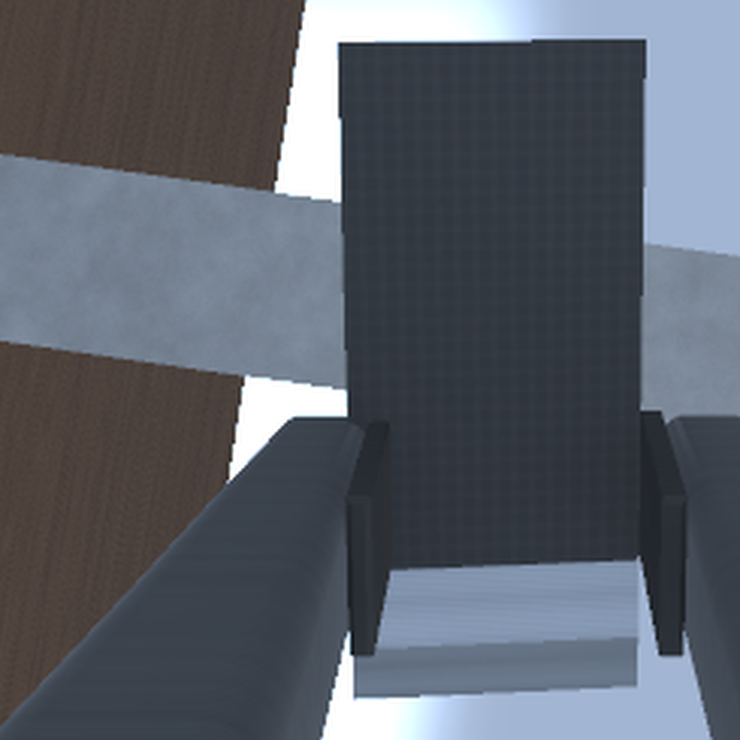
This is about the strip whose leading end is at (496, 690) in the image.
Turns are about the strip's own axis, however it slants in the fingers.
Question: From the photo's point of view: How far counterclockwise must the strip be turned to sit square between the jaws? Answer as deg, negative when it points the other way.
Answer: -5
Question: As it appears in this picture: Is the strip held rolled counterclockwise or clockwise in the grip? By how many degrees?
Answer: Counterclockwise, 5°
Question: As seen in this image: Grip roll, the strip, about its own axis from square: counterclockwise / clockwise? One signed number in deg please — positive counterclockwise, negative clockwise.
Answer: 5
